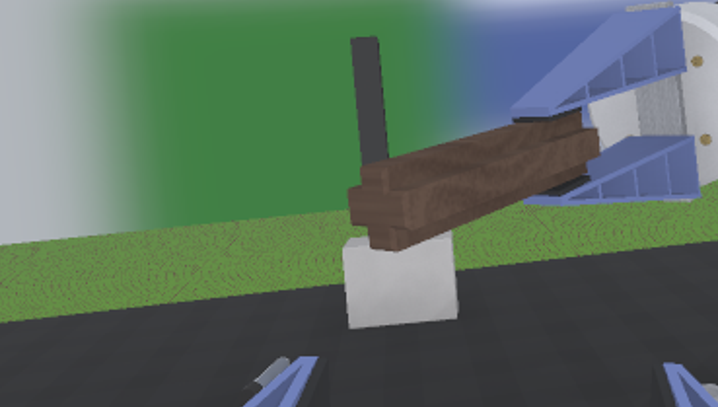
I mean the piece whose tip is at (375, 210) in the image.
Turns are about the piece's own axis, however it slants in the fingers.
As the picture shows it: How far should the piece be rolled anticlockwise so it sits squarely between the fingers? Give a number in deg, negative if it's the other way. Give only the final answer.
0.0
